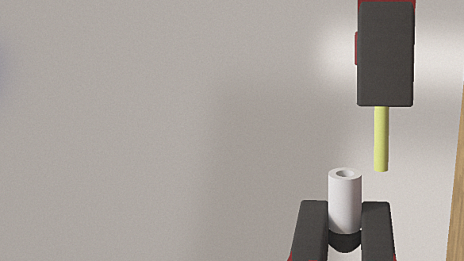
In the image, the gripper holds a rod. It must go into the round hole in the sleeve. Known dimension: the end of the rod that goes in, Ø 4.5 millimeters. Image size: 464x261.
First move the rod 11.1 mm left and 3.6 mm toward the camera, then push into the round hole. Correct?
Yes. It's already straight, so go ahead.
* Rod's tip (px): [381, 169]
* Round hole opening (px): [344, 173]
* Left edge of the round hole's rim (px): [335, 173]
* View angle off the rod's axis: 70°
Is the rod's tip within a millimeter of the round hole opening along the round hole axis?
Yes
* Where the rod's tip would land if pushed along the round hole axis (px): [381, 169]
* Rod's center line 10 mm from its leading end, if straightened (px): [381, 138]
